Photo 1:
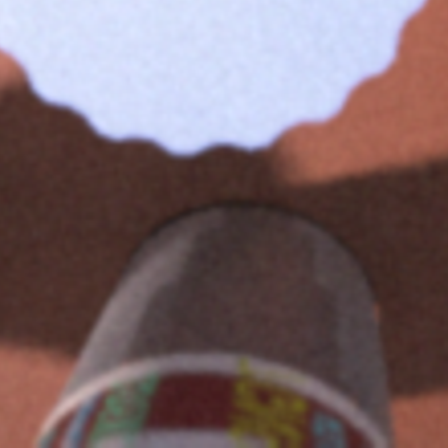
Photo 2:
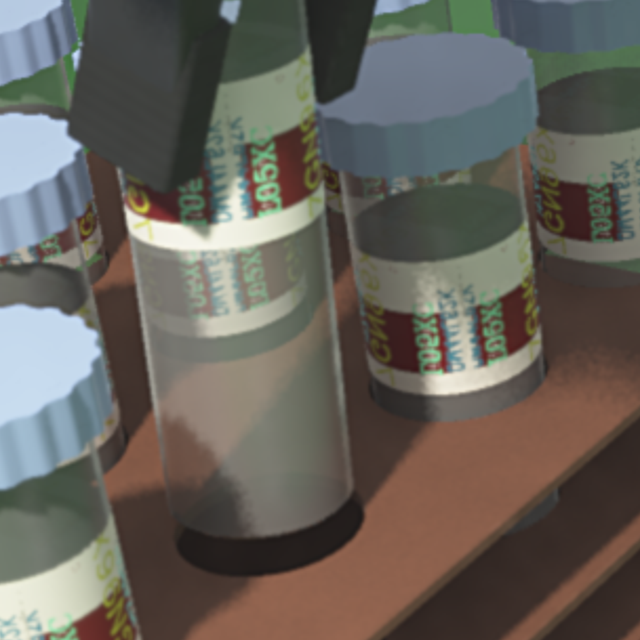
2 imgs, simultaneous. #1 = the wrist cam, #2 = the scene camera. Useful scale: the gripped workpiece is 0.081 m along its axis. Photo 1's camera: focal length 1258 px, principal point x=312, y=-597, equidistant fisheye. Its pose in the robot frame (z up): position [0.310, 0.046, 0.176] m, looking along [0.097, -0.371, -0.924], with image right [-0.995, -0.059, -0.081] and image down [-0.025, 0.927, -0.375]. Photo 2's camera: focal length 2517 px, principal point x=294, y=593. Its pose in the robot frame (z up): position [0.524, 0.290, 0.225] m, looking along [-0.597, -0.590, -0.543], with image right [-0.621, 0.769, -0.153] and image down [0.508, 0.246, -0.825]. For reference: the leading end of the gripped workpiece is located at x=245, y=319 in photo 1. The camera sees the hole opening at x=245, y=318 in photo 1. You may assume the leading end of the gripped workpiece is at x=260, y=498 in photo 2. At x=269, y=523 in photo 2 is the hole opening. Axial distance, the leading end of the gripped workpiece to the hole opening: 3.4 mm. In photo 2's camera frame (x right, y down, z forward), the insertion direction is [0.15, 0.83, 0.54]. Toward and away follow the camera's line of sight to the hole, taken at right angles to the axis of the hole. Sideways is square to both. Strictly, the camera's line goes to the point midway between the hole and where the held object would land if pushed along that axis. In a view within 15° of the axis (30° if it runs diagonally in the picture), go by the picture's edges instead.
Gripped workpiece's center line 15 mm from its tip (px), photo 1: x=236, y=376
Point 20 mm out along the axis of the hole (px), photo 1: x=213, y=392
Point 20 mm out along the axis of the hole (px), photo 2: x=244, y=391
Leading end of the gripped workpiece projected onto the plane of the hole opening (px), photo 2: x=264, y=520
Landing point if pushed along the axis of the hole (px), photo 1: x=249, y=309
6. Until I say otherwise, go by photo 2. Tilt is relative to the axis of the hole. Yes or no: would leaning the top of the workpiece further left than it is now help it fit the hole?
yes
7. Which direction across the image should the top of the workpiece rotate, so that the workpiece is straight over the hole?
Left
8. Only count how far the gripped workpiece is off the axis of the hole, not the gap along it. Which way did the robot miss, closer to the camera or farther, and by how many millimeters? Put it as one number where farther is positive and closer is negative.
+1.0 mm
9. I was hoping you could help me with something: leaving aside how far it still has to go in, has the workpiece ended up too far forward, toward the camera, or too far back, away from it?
back
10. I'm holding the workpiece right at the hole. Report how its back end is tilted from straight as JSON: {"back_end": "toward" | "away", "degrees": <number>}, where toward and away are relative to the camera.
{"back_end": "away", "degrees": 3.2}
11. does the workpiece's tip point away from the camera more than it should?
no
